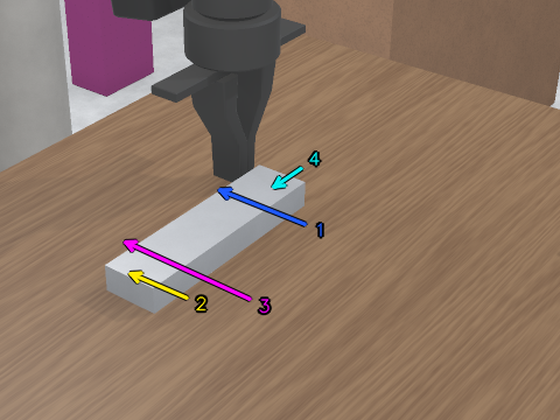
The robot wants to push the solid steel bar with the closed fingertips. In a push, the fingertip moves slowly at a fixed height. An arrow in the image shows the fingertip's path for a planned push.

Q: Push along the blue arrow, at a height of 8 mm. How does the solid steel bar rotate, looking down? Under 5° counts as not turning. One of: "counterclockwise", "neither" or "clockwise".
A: counterclockwise
